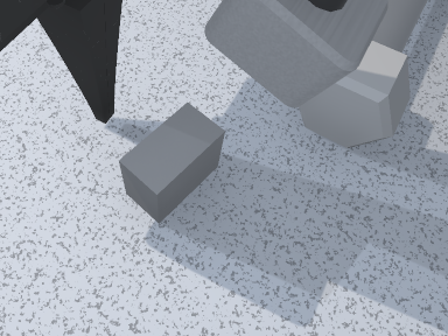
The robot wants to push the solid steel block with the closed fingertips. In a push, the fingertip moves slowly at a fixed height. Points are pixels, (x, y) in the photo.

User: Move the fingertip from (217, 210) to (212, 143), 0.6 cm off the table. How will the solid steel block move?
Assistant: It slides, and turns counterclockwise by about 25° (seen from above).
